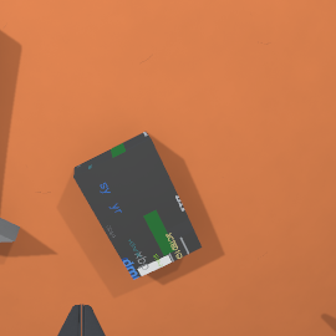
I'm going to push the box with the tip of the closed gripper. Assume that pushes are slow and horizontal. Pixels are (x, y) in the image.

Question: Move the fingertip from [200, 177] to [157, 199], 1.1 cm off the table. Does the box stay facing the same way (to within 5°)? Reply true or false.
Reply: true
